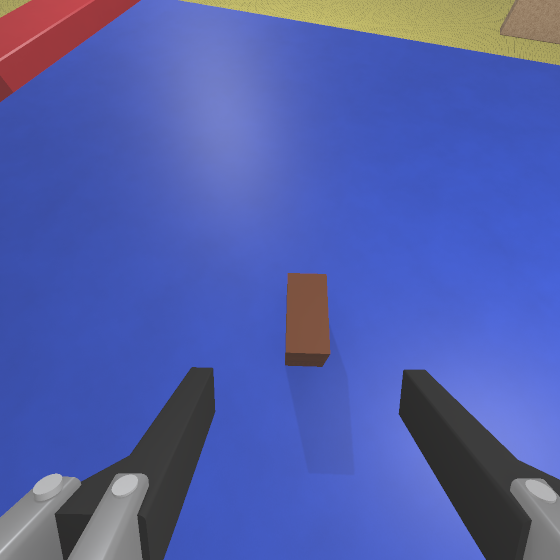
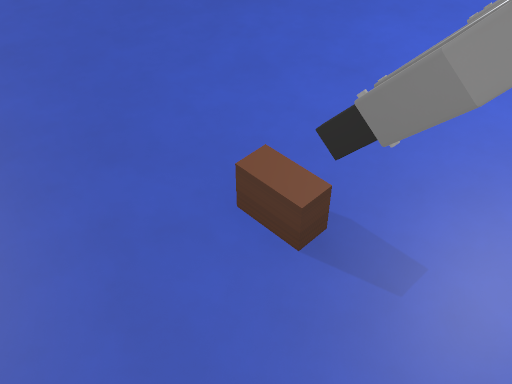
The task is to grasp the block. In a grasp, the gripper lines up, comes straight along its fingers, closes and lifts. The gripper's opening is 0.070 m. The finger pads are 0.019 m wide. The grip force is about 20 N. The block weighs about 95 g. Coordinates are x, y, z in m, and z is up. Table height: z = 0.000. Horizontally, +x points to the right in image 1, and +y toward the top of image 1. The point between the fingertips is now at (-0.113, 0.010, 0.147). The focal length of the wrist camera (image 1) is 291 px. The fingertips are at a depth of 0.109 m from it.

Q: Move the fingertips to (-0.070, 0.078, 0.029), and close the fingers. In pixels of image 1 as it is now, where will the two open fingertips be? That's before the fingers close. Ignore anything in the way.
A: (302, 323) and (385, 324)

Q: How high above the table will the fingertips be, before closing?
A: 0.029 m

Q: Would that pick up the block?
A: No

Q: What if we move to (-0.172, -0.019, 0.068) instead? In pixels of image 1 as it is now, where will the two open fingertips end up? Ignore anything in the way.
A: (132, 463) and (255, 464)

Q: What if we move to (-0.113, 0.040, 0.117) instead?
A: (232, 336) and (368, 337)

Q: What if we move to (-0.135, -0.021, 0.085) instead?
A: (189, 471) and (325, 472)

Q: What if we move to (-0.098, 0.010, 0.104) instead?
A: (260, 401) and (399, 403)

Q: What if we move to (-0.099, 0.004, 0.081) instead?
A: (261, 417) and (384, 419)

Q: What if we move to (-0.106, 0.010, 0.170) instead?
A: (224, 380) and (453, 383)

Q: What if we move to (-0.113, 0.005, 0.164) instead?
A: (201, 399) and (424, 402)

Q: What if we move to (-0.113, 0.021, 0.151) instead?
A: (215, 357) and (398, 359)
